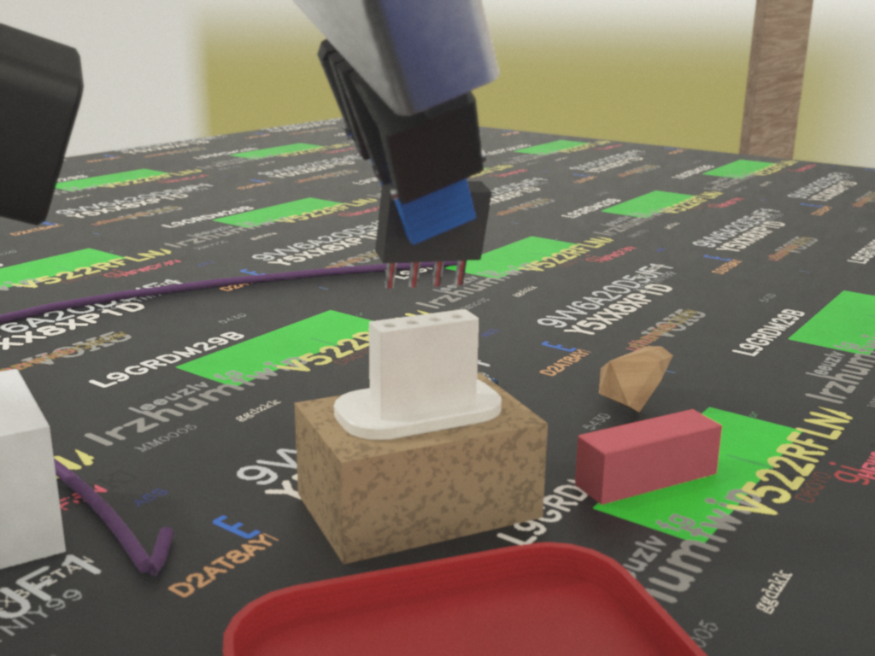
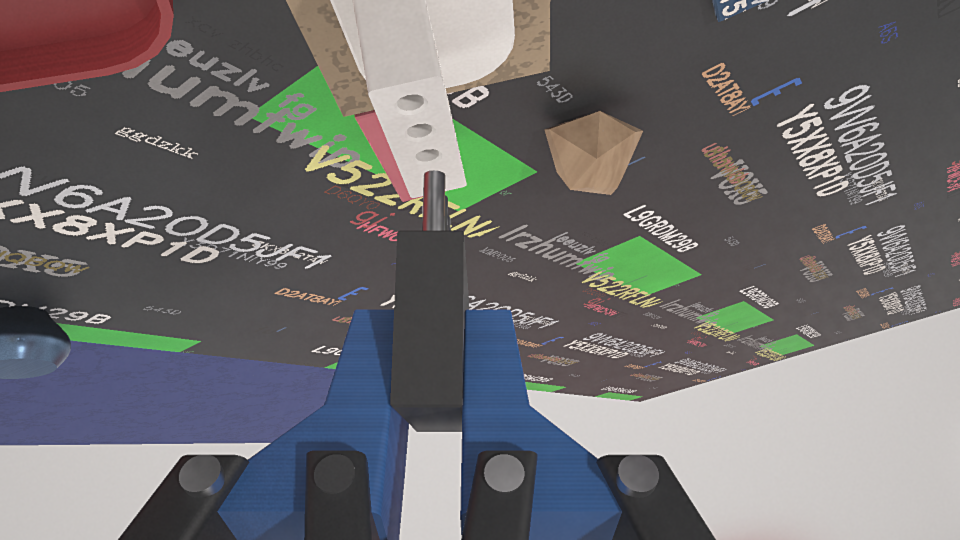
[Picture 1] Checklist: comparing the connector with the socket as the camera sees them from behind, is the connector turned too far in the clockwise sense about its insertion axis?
Yes
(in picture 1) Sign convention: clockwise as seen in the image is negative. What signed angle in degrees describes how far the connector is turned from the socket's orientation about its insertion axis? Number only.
-5
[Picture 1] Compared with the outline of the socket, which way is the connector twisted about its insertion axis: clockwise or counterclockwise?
It's twisted clockwise.
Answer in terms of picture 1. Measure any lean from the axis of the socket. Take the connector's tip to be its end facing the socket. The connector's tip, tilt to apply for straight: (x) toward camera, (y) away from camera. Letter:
x
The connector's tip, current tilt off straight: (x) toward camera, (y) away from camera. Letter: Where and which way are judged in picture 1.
y
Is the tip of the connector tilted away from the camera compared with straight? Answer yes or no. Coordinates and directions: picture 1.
yes
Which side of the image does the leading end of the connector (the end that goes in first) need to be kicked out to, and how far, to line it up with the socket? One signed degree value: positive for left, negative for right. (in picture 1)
-6°
